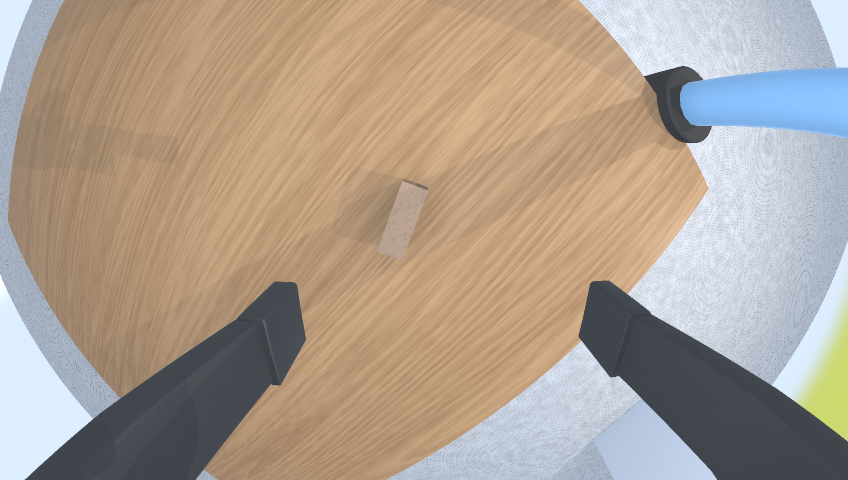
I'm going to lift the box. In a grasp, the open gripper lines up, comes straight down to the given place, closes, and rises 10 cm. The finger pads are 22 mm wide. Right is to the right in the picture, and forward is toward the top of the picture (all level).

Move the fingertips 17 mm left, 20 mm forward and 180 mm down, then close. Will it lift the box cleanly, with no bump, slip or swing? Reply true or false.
true

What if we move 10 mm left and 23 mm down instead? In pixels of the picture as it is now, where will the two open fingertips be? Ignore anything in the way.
(298, 287) and (541, 288)

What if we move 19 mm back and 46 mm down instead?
(336, 303) and (538, 302)

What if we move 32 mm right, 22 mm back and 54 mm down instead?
(399, 303) and (582, 298)

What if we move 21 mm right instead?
(356, 315) and (624, 306)
